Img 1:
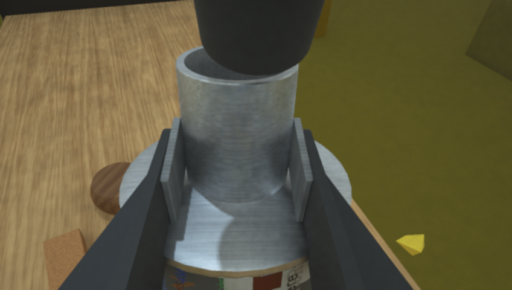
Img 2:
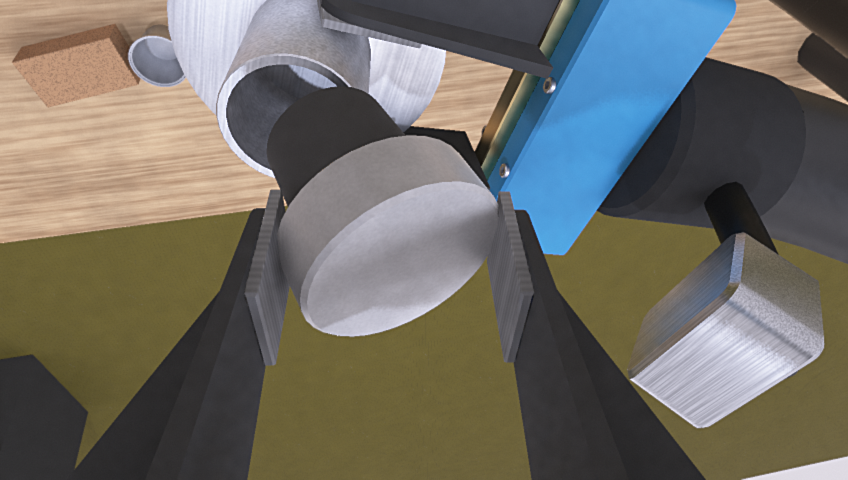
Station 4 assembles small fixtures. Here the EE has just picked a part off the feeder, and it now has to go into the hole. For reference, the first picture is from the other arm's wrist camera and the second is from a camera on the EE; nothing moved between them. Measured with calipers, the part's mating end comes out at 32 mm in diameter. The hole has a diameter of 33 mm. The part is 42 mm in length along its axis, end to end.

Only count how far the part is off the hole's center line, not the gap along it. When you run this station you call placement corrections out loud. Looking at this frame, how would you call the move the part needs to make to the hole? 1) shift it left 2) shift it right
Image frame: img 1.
1
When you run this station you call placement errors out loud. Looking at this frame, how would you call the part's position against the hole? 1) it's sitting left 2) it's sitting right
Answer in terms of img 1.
2
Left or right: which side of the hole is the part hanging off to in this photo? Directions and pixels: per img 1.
right
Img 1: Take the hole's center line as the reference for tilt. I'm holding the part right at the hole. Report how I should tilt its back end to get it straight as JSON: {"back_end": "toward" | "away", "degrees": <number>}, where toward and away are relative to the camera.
{"back_end": "away", "degrees": 27}
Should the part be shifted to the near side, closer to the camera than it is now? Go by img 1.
No
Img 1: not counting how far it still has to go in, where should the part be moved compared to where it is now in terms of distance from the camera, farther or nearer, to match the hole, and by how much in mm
farther, 9 mm
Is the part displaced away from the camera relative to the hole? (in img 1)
No
